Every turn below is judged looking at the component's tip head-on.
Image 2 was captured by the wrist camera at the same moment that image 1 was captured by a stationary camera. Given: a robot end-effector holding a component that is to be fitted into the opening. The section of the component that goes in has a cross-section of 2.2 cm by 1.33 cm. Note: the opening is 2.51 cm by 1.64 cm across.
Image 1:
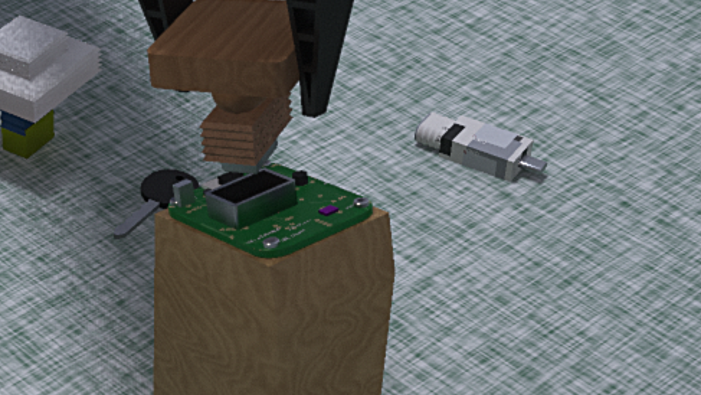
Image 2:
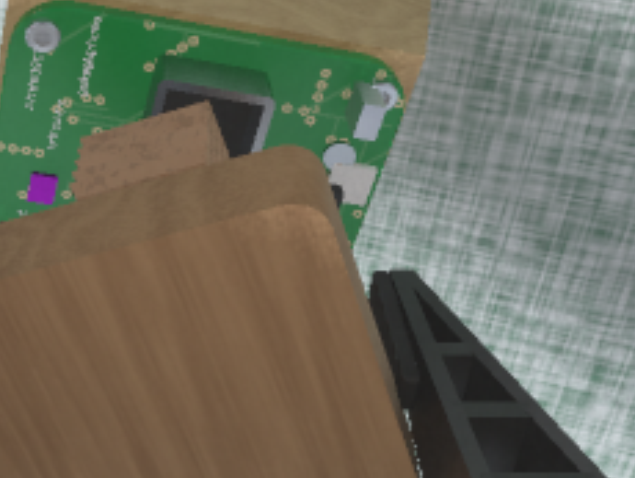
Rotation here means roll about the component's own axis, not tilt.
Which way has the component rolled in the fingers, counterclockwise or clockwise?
Clockwise
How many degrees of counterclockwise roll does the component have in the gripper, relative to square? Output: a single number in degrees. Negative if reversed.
-21
